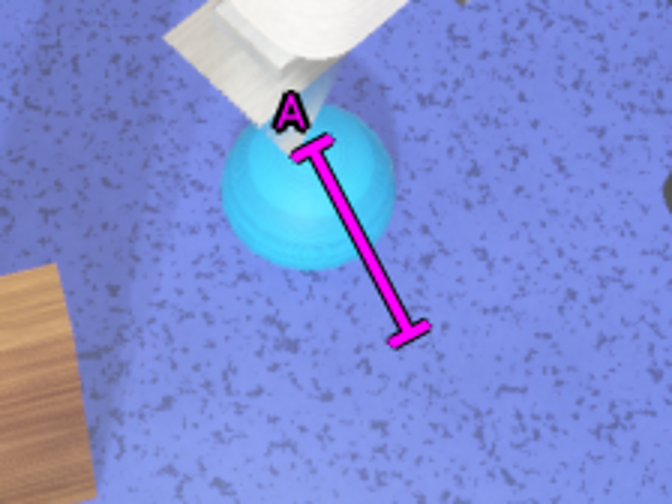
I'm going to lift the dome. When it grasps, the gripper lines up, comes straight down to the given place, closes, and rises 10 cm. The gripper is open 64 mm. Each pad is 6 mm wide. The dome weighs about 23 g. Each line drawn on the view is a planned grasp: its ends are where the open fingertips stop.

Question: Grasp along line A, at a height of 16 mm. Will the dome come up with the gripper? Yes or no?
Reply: No
